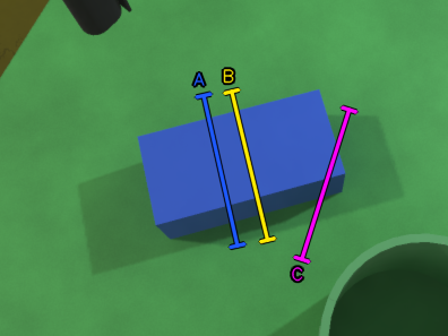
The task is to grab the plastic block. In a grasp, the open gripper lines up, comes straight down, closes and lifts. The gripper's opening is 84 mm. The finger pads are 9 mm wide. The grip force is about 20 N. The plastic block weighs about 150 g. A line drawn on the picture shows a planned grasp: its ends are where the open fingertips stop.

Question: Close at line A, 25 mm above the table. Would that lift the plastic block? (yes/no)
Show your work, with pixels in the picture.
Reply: Open fingertips: (203, 95) and (237, 245)
Way in: clear.
The fingers overlap it by 12 mm from their tips.
Width at the pads: 47 mm
Once gripped, the pads press on it head-on.
Weight: about 150 g
Center of mass: (243, 165), 12 mm horizontally from the middle of where it's gripped
The pads can hold that.
Answer: yes
